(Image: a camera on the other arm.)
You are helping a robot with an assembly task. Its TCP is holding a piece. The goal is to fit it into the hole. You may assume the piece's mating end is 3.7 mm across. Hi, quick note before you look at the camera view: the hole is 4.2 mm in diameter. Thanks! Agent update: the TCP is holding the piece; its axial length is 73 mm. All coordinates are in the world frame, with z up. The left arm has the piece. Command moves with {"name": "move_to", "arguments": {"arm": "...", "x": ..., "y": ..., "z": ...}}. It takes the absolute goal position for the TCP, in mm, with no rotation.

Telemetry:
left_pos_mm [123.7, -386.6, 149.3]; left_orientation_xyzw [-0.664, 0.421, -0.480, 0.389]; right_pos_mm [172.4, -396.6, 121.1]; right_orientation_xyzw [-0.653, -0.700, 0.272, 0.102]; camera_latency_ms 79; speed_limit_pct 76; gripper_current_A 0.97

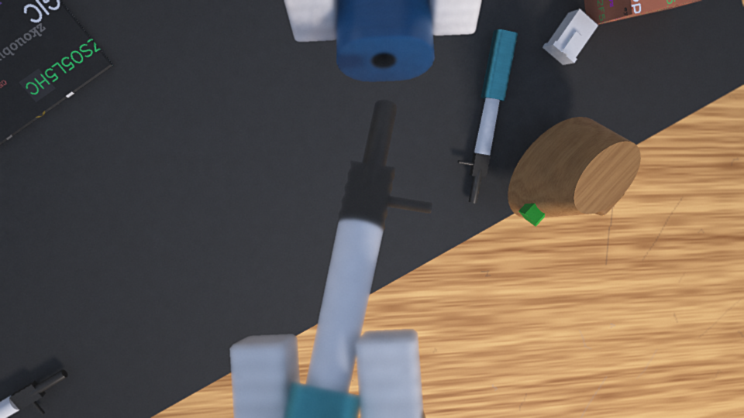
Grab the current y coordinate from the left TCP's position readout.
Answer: -386.6 mm
